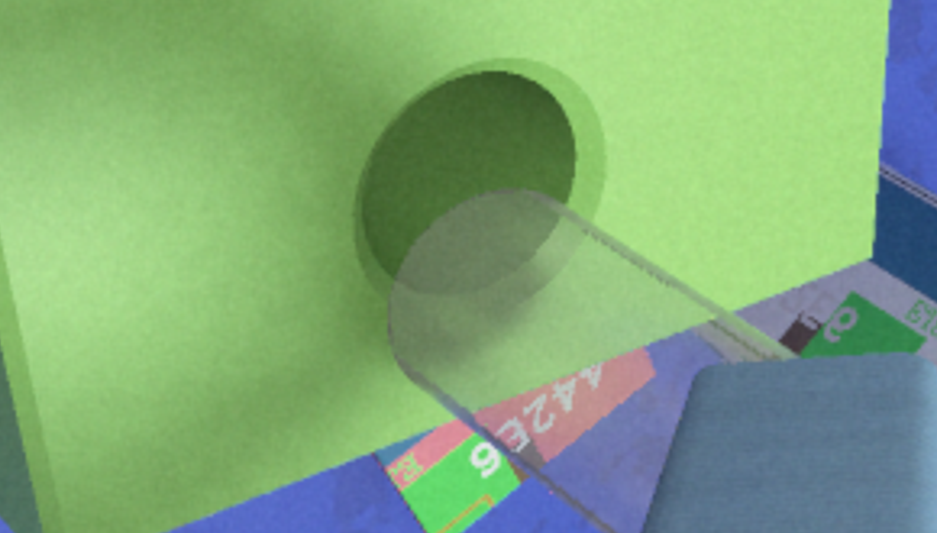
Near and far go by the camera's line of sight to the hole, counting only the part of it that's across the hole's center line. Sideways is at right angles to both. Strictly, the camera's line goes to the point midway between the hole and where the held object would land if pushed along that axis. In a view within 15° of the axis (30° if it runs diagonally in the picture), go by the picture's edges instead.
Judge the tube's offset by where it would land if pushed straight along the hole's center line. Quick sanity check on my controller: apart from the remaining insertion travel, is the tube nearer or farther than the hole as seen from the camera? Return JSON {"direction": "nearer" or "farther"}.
{"direction": "farther"}
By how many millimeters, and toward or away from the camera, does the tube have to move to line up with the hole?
2.9 mm toward the camera.
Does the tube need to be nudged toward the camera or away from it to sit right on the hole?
Toward it
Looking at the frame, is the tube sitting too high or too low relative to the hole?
Too low
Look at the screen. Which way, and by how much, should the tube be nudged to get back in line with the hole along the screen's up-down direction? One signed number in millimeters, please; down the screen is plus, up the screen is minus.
-5.1 mm
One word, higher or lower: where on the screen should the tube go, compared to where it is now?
higher
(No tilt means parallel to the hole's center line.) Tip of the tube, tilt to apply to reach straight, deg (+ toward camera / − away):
3°
